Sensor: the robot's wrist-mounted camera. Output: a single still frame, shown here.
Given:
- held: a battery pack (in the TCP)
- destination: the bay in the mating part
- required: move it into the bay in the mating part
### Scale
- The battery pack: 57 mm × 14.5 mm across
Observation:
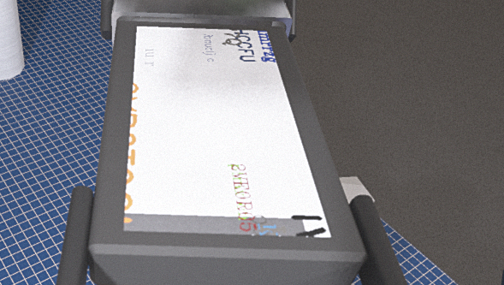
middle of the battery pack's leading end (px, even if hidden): [198, 41]
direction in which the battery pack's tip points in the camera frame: [0.02, -0.73, 0.68]
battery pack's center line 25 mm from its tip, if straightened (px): [203, 82]
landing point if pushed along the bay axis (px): [198, 39]

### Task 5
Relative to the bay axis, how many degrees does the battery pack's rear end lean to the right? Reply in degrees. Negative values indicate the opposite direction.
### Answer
0

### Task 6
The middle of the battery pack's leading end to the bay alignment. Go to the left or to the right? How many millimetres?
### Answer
0 mm

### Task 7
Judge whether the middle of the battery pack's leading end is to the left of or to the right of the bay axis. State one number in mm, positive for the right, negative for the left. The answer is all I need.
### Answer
0

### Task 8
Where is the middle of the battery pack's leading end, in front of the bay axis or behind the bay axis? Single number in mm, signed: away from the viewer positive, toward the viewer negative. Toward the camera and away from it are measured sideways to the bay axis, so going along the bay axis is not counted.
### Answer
0
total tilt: 0 degrees
